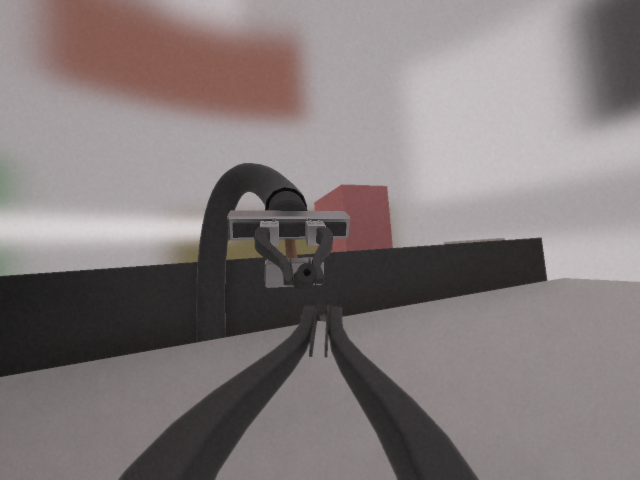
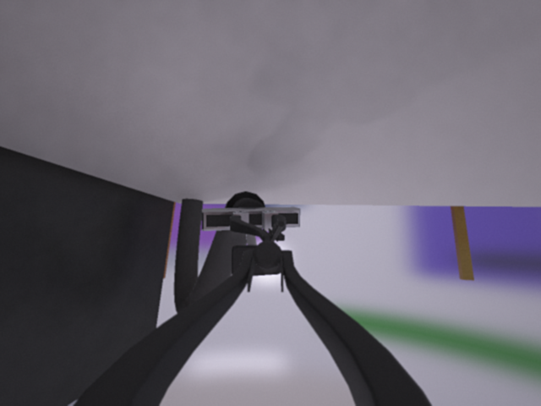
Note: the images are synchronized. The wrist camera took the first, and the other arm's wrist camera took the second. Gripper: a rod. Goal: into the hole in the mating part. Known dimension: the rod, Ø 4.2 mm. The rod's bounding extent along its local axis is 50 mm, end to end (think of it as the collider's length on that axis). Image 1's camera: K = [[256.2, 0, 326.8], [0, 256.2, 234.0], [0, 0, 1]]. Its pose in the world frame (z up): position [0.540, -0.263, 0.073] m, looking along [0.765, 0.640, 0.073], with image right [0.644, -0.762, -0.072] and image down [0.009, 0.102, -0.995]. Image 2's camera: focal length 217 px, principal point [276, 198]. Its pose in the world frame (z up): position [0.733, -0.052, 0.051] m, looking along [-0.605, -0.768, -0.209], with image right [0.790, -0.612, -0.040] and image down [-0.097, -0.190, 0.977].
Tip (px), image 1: [324, 317]
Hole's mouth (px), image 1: [307, 272]
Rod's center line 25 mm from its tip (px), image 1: [322, 313]
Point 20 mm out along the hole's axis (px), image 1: [311, 263]
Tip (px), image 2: [281, 223]
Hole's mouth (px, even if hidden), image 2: [268, 263]
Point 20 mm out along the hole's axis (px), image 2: [269, 270]
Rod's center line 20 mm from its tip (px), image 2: [275, 234]
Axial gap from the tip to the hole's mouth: 0.12 cm
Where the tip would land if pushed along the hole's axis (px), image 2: [281, 223]
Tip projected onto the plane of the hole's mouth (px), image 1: [323, 317]

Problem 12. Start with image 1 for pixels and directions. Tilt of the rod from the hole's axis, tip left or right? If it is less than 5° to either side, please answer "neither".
Right

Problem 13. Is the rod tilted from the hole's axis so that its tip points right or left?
Right

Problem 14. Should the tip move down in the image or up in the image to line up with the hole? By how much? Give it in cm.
Up, 2.52 cm

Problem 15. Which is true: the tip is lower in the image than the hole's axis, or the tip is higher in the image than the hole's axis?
Lower

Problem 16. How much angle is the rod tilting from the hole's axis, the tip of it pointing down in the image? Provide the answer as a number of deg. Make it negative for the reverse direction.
0
